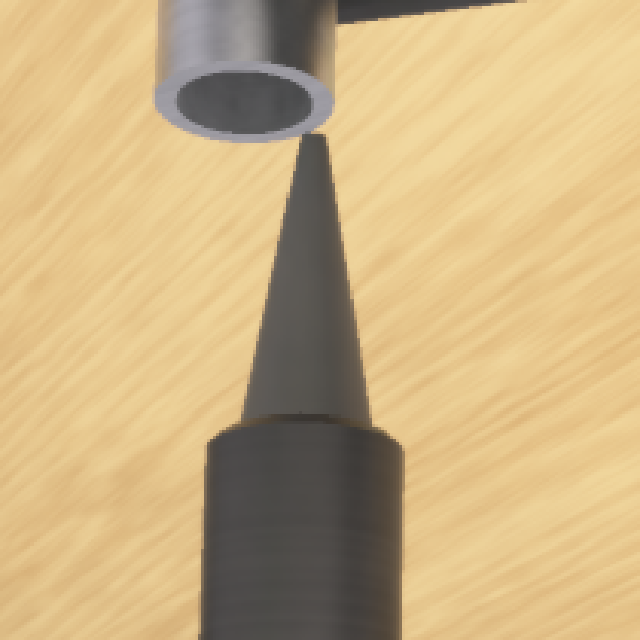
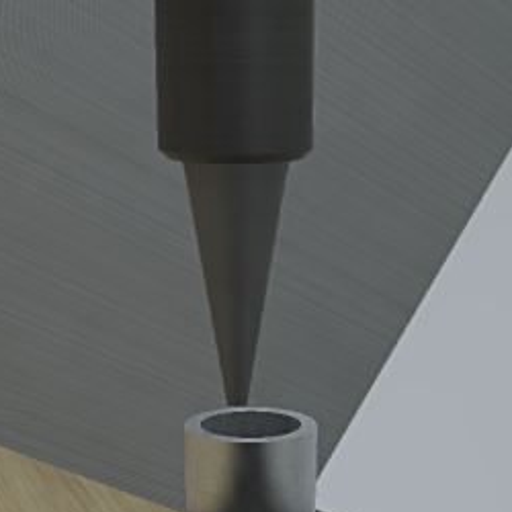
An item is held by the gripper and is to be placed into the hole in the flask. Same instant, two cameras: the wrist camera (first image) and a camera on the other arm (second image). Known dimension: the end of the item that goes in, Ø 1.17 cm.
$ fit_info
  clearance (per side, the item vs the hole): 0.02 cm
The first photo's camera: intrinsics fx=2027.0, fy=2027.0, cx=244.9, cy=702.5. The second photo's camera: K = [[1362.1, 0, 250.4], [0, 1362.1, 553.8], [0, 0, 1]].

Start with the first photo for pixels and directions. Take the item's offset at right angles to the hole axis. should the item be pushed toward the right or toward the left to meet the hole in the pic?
toward the left
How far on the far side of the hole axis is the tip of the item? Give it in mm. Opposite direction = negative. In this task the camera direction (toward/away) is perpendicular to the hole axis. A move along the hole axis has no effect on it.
-2
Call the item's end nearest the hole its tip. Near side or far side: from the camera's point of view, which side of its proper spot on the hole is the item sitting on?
Near side
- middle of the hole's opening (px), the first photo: x=244, y=103
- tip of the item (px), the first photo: x=313, y=137
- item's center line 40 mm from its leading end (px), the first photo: x=301, y=588
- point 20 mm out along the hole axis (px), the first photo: x=237, y=320
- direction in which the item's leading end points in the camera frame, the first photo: [0.03, -0.99, 0.17]
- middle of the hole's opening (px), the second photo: x=250, y=424
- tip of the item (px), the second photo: x=237, y=404
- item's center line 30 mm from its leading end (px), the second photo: x=235, y=130
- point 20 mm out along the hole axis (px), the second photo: x=250, y=255
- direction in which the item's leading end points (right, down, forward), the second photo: [0.00, 0.93, 0.36]
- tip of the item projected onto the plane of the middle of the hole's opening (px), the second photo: x=237, y=438
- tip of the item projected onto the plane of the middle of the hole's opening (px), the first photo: x=315, y=93
